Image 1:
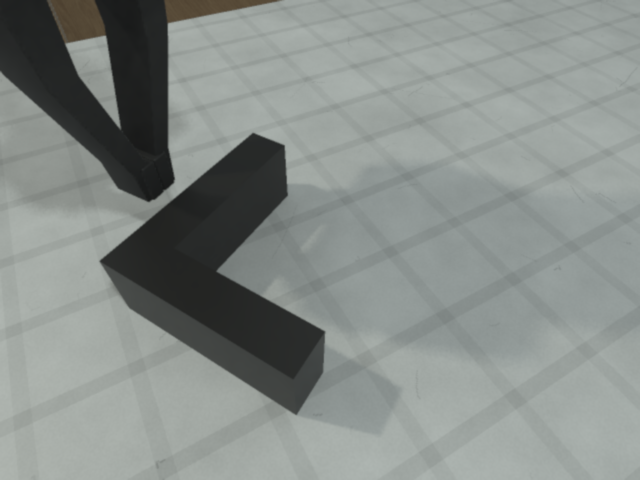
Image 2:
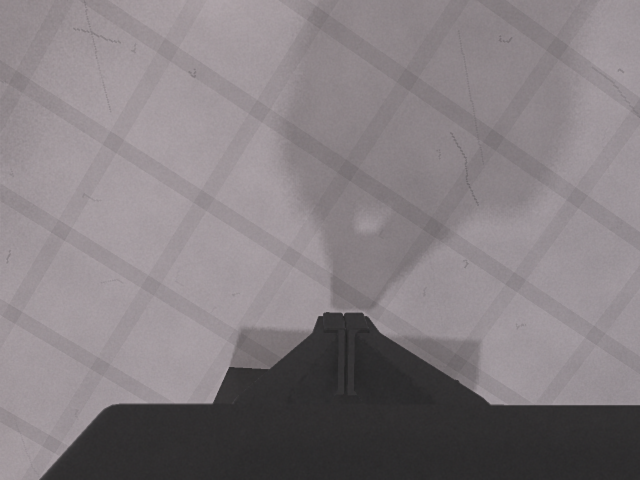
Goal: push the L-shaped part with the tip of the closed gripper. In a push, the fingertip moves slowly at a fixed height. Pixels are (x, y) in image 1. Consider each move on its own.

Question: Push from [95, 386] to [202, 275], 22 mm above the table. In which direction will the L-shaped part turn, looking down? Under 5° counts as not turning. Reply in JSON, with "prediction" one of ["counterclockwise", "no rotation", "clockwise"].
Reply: {"prediction": "no rotation"}

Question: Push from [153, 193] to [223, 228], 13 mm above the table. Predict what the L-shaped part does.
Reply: It slides, and turns clockwise by about 10° (seen from above).

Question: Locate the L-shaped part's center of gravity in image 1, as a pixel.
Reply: [219, 261]

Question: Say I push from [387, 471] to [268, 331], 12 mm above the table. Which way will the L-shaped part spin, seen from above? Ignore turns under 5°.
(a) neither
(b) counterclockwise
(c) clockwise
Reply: a

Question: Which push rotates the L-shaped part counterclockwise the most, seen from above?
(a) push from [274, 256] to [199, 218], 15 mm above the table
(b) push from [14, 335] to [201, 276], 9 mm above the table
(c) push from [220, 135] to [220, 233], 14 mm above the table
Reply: (a)
